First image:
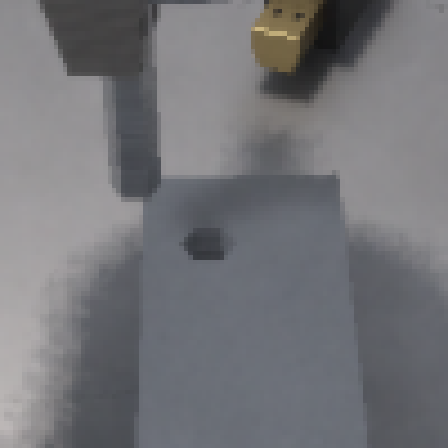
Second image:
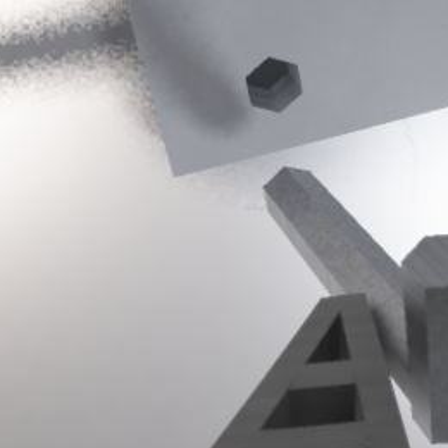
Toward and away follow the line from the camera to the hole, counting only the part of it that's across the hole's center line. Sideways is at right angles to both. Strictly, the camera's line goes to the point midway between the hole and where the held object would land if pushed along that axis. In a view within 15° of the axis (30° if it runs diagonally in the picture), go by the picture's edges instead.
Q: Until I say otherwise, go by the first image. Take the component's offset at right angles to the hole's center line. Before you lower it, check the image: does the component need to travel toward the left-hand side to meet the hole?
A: No

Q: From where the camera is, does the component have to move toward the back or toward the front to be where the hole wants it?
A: front

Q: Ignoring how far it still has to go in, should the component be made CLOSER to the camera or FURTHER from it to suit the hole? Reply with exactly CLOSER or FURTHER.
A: CLOSER

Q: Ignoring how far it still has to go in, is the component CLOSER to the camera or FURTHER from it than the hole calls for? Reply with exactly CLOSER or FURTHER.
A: FURTHER

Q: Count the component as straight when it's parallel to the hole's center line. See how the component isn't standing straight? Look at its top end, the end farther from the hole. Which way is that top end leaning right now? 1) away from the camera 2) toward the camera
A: 2

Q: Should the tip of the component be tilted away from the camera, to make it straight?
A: No
